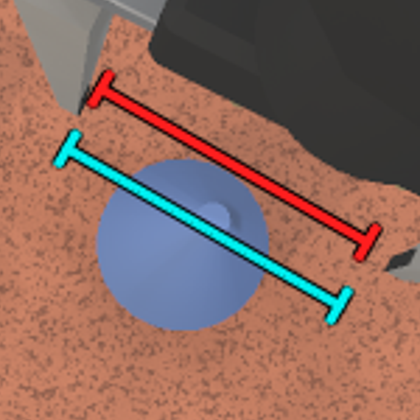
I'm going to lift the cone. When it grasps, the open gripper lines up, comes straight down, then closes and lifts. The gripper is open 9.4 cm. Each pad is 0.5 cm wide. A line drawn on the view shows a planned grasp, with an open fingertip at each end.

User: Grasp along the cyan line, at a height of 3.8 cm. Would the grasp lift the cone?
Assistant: Yes
